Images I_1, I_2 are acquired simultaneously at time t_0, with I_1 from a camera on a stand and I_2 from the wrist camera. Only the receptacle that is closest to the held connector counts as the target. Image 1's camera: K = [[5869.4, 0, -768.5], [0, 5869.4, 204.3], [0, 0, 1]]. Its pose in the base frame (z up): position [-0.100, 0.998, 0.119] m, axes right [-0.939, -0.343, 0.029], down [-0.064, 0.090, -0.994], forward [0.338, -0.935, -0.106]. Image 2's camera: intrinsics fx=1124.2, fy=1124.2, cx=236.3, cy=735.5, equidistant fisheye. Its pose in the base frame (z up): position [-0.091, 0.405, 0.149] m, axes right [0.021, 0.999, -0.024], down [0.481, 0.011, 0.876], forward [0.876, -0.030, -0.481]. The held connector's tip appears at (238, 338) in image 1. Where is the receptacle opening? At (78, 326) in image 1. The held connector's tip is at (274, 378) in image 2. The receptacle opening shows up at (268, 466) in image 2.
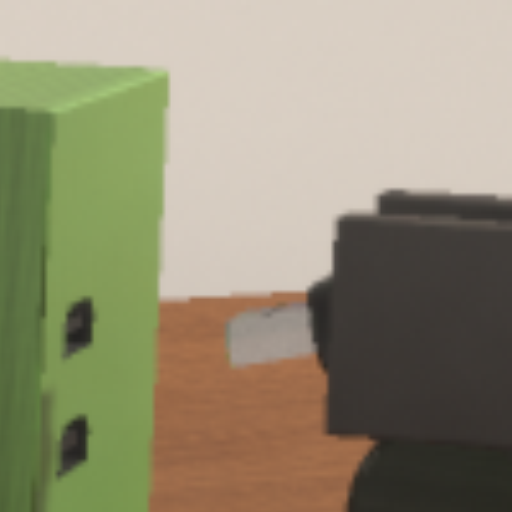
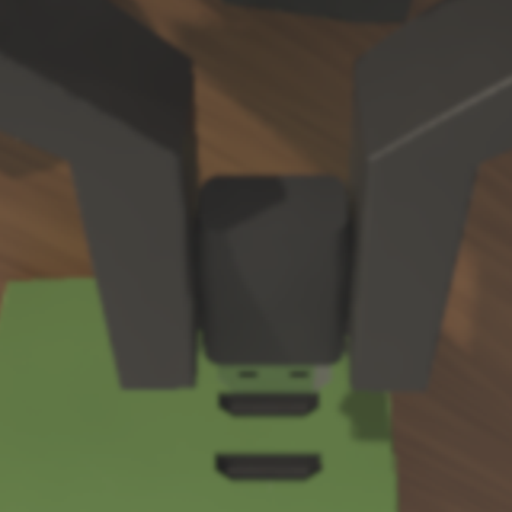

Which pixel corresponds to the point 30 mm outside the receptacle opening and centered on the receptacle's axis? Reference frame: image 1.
(371, 347)
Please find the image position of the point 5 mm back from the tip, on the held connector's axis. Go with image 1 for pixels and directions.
(286, 330)
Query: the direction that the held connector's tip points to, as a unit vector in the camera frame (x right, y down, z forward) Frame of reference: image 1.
[-0.92, 0.17, 0.35]
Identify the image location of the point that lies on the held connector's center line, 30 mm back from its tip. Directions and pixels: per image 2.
(273, 221)
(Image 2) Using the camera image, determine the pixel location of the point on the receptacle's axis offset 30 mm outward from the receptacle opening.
(268, 295)
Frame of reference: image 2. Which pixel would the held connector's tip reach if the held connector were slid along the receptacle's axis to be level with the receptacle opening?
(273, 467)
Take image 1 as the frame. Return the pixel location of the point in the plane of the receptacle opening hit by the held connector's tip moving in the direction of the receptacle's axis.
(77, 326)
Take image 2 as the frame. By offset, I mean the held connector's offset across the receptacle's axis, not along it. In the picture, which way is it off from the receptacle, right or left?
right
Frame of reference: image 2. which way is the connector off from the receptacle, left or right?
right
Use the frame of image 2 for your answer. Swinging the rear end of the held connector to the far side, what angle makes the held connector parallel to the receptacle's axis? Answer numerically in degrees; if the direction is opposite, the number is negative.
14
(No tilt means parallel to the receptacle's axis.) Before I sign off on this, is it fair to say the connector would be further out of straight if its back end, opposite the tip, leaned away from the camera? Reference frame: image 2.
No
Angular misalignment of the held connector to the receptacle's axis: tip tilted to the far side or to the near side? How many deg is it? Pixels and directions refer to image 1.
far side, 1°
